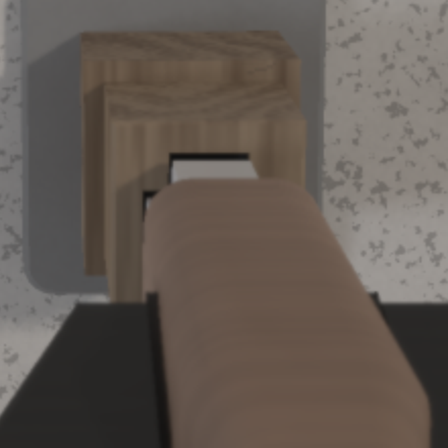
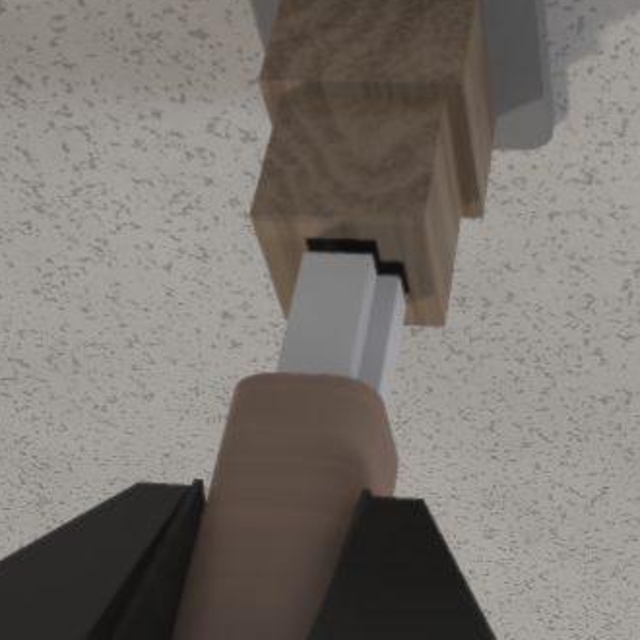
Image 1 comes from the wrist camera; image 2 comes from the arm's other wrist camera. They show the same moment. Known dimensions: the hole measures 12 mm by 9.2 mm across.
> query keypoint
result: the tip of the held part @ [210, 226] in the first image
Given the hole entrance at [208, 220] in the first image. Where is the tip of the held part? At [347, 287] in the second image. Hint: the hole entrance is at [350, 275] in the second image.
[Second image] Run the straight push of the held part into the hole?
Yes. It's lined up and straight, so guide it straight in.
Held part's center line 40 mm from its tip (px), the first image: [278, 433]
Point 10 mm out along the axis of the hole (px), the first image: [221, 258]
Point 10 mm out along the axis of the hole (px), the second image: [332, 362]
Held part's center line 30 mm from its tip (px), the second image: [288, 577]
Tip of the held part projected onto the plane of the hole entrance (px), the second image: [350, 275]
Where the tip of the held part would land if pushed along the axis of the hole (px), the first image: [208, 220]
